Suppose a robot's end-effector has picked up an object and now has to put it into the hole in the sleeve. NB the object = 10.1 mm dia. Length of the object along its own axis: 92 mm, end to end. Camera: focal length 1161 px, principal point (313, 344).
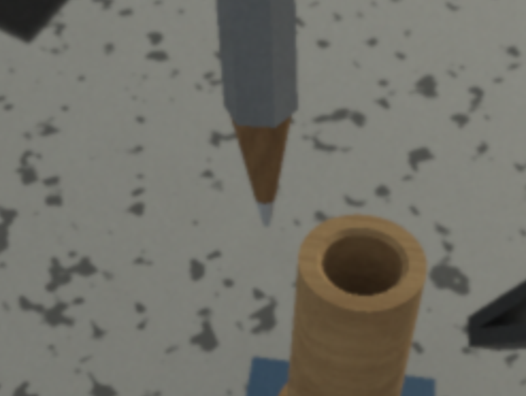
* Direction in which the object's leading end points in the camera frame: [0.01, 0.71, 0.70]
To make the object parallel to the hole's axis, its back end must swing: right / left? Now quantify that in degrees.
Right, 5 deg
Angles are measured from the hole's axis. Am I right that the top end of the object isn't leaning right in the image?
Yes
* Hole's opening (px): (362, 261)
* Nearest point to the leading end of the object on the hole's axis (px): (364, 253)
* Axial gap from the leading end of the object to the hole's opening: 1.7 mm
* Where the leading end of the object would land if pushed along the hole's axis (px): (266, 232)
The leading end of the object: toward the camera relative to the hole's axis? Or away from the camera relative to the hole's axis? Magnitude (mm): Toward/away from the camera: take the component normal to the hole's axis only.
Away, 3.8 mm
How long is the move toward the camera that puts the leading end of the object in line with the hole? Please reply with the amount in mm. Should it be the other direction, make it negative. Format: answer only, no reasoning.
3.8
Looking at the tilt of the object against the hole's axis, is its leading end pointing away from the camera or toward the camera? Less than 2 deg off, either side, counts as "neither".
Toward
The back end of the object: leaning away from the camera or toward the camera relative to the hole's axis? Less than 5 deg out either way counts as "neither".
Away
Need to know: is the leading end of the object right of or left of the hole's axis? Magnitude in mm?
Left, 14.6 mm
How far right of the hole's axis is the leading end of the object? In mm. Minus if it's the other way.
-14.6
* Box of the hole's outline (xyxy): [322, 231, 403, 292]
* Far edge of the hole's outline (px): (364, 231)
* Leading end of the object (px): (266, 224)
